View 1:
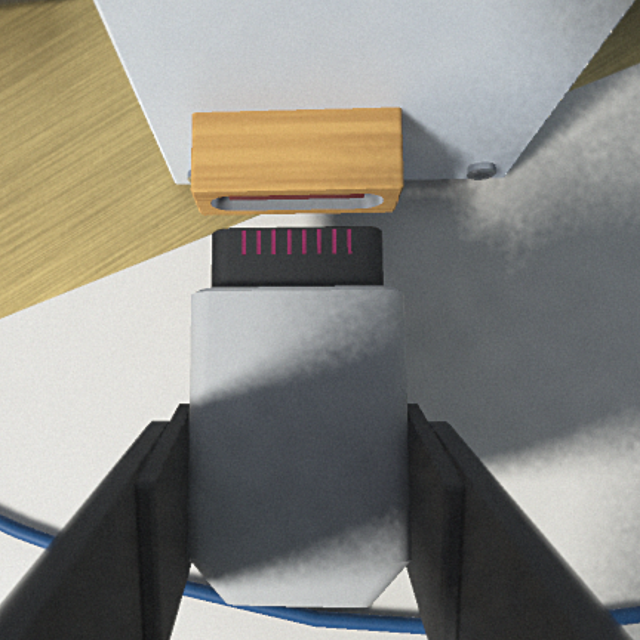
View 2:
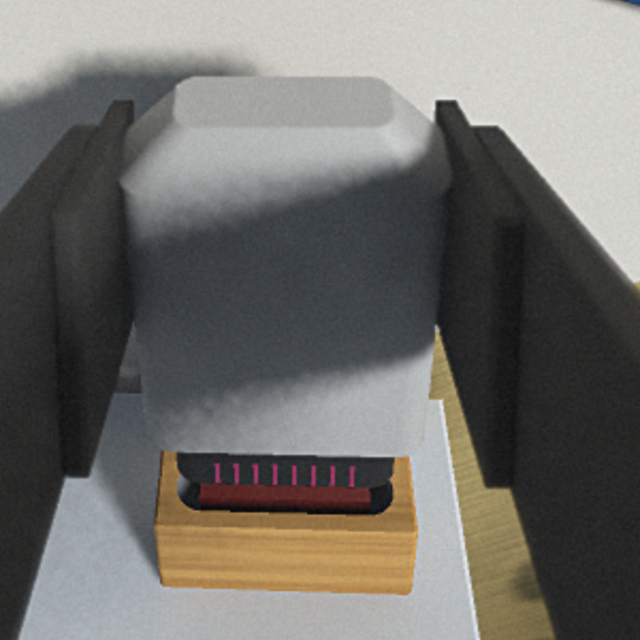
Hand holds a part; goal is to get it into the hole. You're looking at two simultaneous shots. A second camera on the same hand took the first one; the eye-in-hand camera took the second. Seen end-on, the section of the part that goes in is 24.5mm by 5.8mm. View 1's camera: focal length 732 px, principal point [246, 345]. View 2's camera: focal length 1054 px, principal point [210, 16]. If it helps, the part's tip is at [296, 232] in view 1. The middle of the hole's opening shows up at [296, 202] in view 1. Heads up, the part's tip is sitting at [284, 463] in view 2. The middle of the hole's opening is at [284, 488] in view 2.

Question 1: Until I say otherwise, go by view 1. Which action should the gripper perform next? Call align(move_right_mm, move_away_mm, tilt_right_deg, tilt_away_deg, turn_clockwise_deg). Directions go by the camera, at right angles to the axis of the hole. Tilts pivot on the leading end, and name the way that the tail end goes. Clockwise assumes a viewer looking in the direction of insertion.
align(0.0, 0.0, 0, 0, 0)
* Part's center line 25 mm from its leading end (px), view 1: [297, 405]
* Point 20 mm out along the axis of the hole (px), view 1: [296, 338]
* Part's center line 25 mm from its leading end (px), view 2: [283, 309]
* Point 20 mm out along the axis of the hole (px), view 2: [284, 372]
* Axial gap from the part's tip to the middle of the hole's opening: 4.5 mm
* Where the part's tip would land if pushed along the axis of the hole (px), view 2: [284, 488]
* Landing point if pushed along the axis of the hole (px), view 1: [296, 202]
